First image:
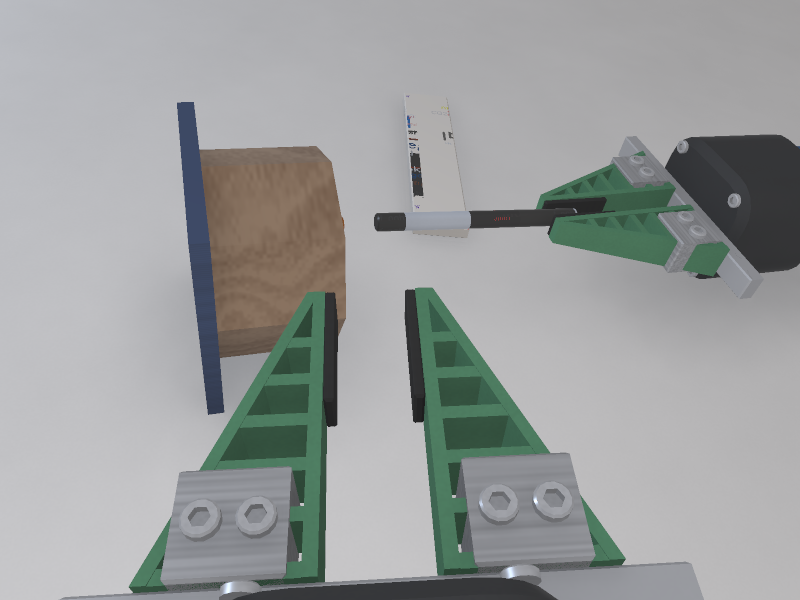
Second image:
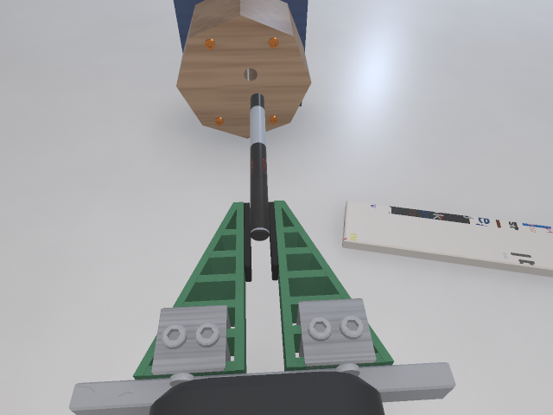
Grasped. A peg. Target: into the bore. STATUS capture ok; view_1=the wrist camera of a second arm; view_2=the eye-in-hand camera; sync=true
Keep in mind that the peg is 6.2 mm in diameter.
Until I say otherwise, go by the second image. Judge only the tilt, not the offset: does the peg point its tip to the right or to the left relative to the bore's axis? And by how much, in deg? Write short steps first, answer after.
Tip at x=257, y=98
50 mm back along its center line: x=258, y=179
If it were straight, that would be at x=260, y=176
The difference has a component of 2.2 px to the left
At about 2.78 px/mm, that's 2.2 / 2.78 = 0.8 mm
Its rear end leans asin(0.8 / 50) = 1° that way, so its tip points to the right
So: 1° right
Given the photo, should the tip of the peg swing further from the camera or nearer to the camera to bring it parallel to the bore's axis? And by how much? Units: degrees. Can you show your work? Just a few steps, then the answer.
If it were straight, the peg would be seen about 33° from end-on
It's seen about 34° from end-on
Its rear end leans 34 - 33 = 1° further from the camera, so its tip points nearer to the camera
So: 1° further
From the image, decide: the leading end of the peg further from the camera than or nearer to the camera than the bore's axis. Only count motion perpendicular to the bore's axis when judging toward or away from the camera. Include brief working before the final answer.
The second image: tip at x=257, y=98, bore at x=250, y=74
The first image: tip at x=375, y=222, bore at x=324, y=227
Let g be the gap along the axis, d the offset away from the second image's camera, and s the offset to the right in the second image
s ≈ 2.6 mm
In the second image it looks 10.1 mm out along the axis: 0.49 g + 0.87 d - 0.01 s = 10.1
In the first image it looks 17.2 mm out along the axis: 0.98 g - 0.11 d - 0.14 s = 17.2
Solving: g = 18.1 mm, d = 1.5 mm
So: Further
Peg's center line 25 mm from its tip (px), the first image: x=445, y=220
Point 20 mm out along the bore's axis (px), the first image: x=384, y=223
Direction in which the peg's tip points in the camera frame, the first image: [-0.96, 0.06, -0.29]
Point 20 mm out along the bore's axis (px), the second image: x=251, y=98
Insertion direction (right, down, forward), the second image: [-0.06, -0.74, 0.67]
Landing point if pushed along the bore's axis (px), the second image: x=256, y=77
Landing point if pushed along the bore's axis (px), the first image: x=322, y=225
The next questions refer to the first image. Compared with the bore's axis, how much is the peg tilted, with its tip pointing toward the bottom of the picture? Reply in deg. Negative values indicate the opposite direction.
-2
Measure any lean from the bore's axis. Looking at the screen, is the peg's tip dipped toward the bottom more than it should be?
No
